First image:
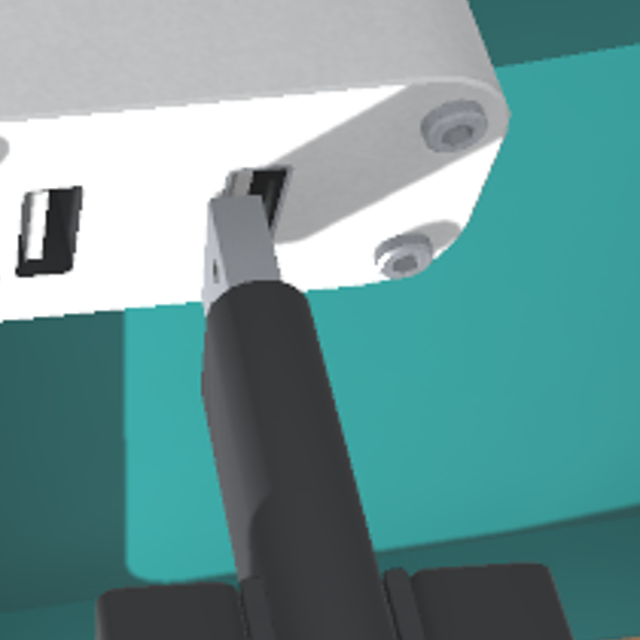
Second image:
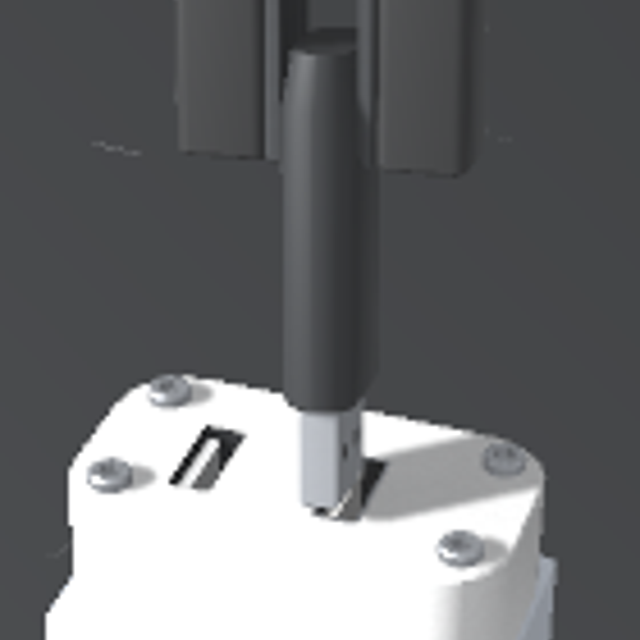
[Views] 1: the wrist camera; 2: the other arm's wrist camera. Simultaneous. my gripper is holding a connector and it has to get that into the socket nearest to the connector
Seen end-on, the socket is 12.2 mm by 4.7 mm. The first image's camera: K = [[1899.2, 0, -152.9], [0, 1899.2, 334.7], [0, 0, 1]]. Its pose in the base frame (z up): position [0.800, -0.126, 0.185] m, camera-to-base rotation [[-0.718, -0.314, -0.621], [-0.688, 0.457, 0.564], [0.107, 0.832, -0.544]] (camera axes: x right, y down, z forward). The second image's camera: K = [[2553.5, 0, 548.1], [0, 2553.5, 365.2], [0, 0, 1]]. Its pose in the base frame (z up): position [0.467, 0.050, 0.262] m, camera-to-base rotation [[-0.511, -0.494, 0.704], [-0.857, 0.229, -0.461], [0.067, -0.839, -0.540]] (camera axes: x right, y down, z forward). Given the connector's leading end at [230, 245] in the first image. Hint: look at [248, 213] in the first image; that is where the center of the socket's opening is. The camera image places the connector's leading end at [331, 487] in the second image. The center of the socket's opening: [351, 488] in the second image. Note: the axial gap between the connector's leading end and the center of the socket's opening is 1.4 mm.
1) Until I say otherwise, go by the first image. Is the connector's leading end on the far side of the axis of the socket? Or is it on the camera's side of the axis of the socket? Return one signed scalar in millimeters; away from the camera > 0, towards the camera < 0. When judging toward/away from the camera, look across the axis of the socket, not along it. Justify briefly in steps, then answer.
The first image: tip at [230, 245], socket at [248, 213]
The second image: tip at [331, 487], socket at [351, 488]
Let g be the gap along the axis, d the offset away from the first image's camera, and s the offset to the right in the first image
s ≈ -2.2 mm
In the first image it looks 2.2 mm out along the axis: 0.83 g + 0.56 d = 2.2
In the second image it looks 0.0 mm out along the axis: 0.81 g - 0.58 d = 0.0
Solving: g = 1.4 mm, d = 1.9 mm
Final answer: 1.9
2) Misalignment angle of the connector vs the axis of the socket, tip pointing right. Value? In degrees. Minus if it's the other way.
1
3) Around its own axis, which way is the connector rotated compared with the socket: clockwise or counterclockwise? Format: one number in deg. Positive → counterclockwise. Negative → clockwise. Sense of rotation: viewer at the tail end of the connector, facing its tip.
3
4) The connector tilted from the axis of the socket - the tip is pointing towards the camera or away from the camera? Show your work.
If it were straight, the connector would be seen about 57° from end-on
It's seen about 45° from end-on
Its tail end leans 57 - 45 = 12° towards the camera, so its tip points away from the camera
Final answer: away
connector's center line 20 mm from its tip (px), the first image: [269, 418]
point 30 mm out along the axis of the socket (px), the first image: [334, 521]
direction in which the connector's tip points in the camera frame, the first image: [-0.02, -0.72, 0.69]
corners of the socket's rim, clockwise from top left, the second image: [348, 455], [387, 463], [354, 522], [314, 513]
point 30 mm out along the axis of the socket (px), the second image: [358, 262]
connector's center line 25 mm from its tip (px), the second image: [331, 278]
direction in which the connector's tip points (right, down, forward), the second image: [-0.03, 0.93, 0.36]
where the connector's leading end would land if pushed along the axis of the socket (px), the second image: [331, 497]
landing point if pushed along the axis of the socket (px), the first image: [226, 232]
